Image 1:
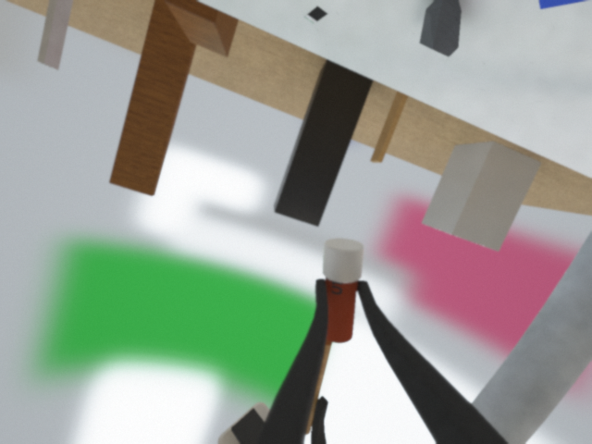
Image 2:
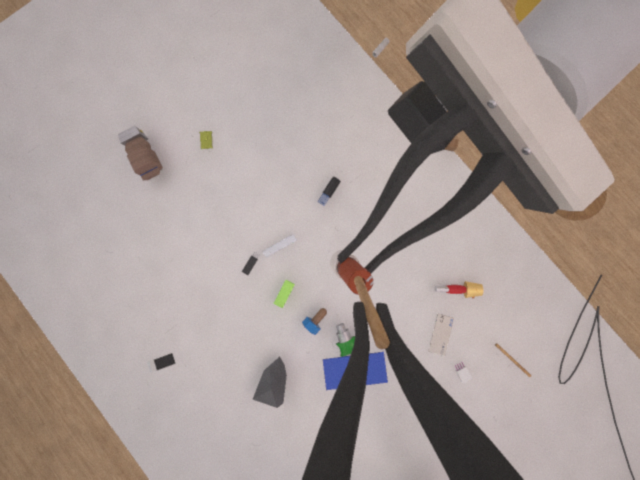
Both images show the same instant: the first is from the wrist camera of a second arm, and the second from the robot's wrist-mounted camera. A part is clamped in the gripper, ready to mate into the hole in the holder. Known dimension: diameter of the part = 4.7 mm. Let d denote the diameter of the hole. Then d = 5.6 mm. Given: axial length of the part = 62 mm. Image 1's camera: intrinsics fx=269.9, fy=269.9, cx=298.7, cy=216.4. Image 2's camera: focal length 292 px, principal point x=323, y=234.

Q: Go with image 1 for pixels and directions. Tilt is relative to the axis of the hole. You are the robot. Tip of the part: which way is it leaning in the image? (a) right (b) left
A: a
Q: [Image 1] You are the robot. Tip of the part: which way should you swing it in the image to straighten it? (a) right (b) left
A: b
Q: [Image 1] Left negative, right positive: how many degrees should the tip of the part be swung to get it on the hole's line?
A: -8°
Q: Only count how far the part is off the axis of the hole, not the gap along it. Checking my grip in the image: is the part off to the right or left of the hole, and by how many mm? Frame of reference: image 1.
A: Left, 4.3 mm
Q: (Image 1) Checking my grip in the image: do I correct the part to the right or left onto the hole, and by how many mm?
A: Right, 4.3 mm
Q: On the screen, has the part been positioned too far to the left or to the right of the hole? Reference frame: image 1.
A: It has been positioned too far to the left.
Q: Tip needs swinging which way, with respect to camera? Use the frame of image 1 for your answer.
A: Away from the camera.
